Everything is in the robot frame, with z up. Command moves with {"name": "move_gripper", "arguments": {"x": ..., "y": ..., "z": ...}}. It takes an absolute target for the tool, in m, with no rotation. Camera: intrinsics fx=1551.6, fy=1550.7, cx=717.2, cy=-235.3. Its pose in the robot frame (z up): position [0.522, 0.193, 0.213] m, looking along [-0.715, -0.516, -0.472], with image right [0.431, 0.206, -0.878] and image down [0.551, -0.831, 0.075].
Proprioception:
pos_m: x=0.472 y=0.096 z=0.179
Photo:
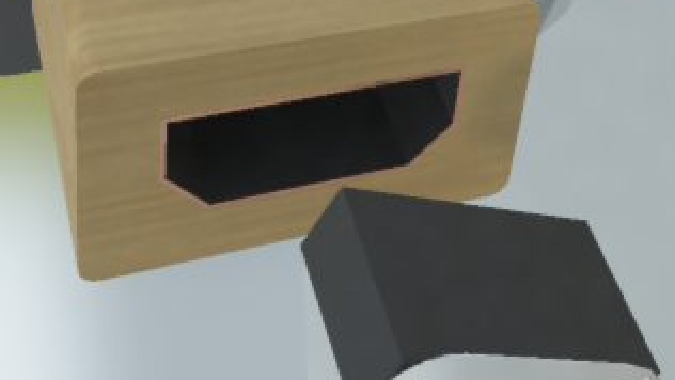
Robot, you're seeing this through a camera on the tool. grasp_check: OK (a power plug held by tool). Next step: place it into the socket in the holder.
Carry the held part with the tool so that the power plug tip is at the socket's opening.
{"name": "move_gripper", "arguments": {"x": 0.459, "y": 0.096, "z": 0.185}}
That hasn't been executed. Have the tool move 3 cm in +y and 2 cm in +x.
{"name": "move_gripper", "arguments": {"x": 0.492, "y": 0.126, "z": 0.179}}
